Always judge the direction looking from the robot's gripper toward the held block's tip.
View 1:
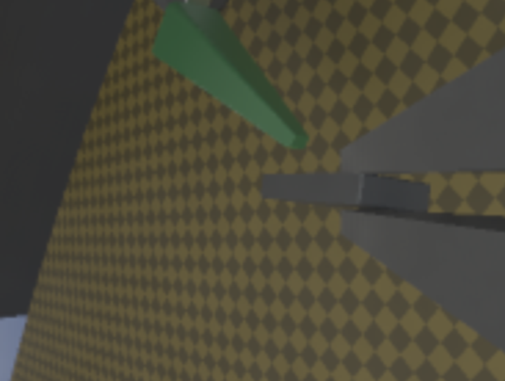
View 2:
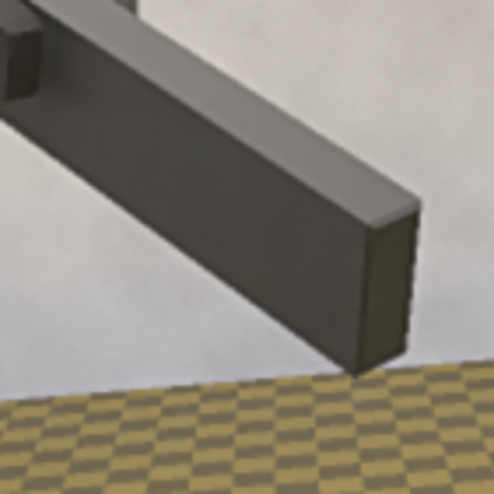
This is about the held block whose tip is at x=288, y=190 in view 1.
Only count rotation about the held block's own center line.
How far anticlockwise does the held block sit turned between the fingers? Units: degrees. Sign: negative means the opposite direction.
-9
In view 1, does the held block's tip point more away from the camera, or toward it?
Away
